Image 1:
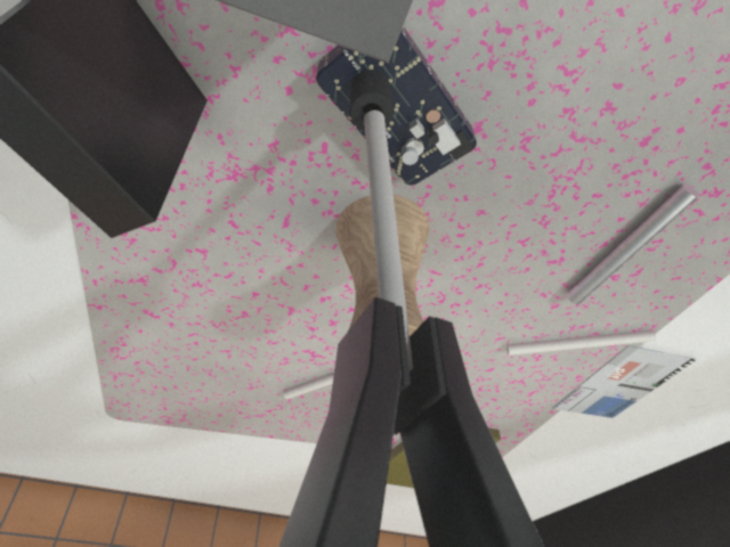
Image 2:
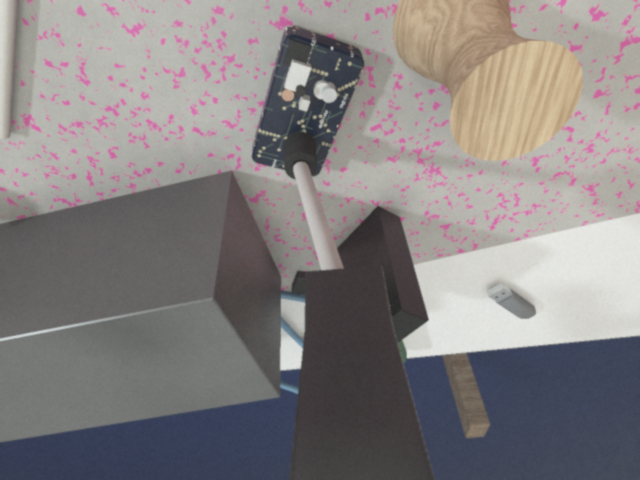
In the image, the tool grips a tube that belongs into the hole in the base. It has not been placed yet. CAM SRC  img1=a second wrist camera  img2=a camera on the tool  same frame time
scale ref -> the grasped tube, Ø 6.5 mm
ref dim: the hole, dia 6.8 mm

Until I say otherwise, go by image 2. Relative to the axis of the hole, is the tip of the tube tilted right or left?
left

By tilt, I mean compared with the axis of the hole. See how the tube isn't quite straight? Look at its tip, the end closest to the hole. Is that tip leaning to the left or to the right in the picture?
Left

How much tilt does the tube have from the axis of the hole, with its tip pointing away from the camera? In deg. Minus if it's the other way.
7.9

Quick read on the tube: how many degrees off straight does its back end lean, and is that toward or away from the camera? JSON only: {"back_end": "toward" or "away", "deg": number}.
{"back_end": "toward", "deg": 7.9}
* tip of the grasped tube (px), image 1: (374, 118)
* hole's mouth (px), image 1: (371, 113)
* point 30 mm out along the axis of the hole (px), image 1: (373, 167)
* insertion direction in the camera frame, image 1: [-0.01, -0.73, 0.68]
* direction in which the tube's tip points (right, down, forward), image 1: [-0.06, -0.84, 0.54]
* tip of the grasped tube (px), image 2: (300, 168)
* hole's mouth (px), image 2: (300, 167)
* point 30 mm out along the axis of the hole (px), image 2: (303, 214)
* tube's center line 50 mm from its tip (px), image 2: (323, 239)
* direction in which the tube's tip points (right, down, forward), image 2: [-0.18, -0.59, 0.79]
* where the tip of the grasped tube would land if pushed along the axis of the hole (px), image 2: (300, 165)
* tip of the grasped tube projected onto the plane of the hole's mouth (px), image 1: (374, 115)

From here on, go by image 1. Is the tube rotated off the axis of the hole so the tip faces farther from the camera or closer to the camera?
closer

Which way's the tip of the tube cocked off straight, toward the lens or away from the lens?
Toward

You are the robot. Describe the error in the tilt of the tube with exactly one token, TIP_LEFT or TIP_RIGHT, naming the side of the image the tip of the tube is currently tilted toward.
TIP_LEFT

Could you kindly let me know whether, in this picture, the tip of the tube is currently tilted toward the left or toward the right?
The tip is tilted toward the left.
